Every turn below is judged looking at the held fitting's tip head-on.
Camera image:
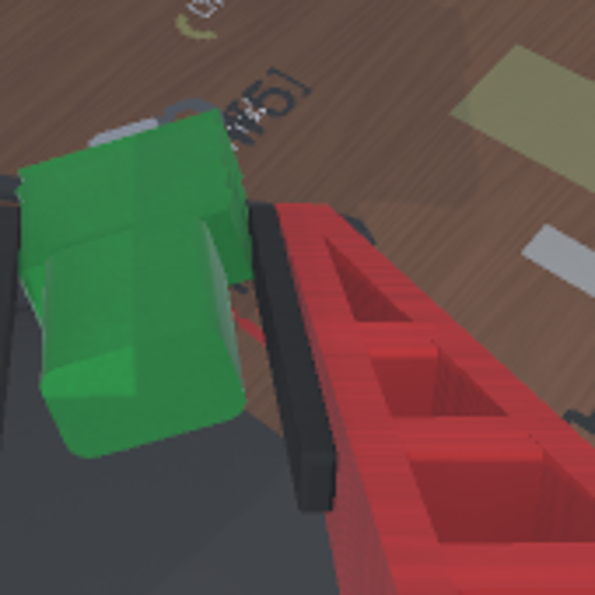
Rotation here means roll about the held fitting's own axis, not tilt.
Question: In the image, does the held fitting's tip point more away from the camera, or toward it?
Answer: Away
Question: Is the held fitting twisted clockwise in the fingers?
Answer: Yes
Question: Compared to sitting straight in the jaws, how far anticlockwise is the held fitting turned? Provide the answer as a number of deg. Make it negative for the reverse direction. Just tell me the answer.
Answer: -19
